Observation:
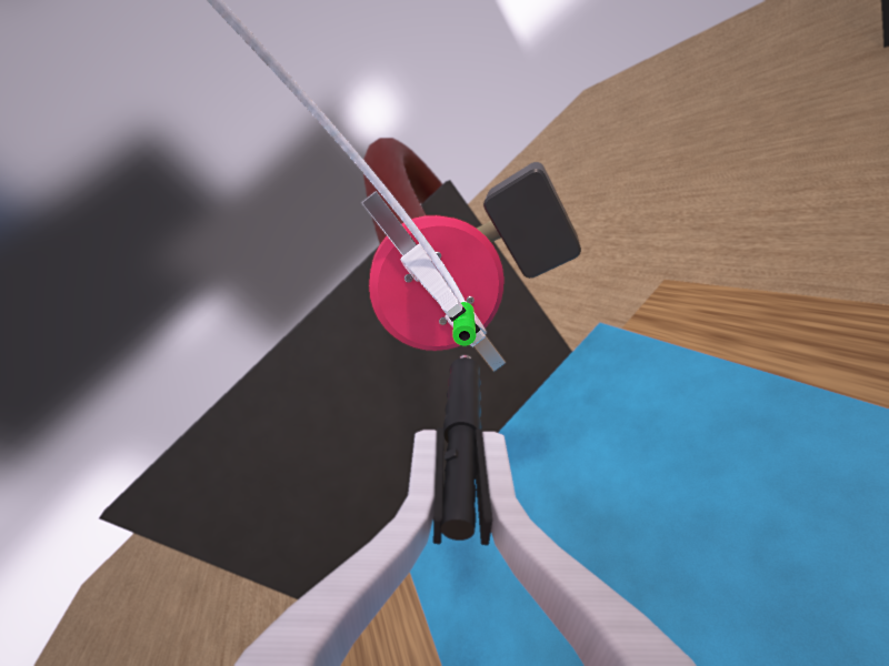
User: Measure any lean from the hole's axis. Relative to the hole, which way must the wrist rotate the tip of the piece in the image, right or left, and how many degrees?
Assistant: Left, 2.3 degrees
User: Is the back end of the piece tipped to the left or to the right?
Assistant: left
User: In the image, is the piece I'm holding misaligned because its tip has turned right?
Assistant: Yes
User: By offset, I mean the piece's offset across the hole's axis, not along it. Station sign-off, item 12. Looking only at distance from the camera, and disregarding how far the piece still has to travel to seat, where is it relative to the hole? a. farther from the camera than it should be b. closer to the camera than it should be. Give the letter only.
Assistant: b
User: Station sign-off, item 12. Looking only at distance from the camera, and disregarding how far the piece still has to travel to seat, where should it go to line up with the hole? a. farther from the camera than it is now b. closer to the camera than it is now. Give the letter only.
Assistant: a
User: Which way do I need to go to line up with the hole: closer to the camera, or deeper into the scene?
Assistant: Deeper into the scene.
